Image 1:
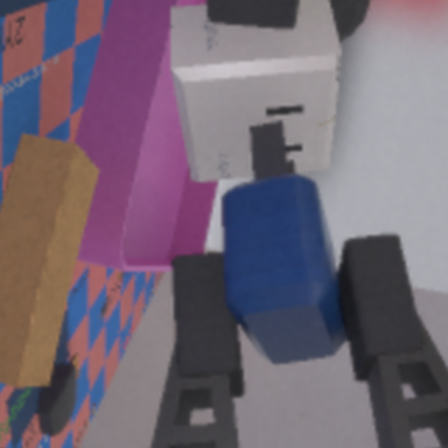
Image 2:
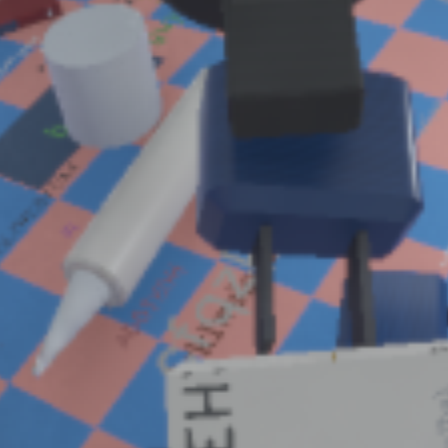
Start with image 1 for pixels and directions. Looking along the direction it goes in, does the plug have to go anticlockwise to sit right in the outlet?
No
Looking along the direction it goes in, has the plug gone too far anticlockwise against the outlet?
Yes
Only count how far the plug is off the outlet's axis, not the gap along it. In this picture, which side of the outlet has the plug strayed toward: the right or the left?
It has strayed toward the left.
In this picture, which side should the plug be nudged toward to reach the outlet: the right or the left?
It should be nudged toward the right.
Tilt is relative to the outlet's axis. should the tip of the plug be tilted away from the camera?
no
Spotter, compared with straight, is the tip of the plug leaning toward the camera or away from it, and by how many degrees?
Away from the camera, 2.7°
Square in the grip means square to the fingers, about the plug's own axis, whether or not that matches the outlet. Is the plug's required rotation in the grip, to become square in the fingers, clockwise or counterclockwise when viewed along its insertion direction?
Clockwise
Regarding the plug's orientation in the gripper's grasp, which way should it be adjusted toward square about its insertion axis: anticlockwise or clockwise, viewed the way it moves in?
Clockwise
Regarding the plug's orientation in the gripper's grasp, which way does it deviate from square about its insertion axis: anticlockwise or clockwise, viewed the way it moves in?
Anticlockwise
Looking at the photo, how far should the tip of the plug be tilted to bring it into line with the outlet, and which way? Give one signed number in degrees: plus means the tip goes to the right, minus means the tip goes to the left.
-1.6°
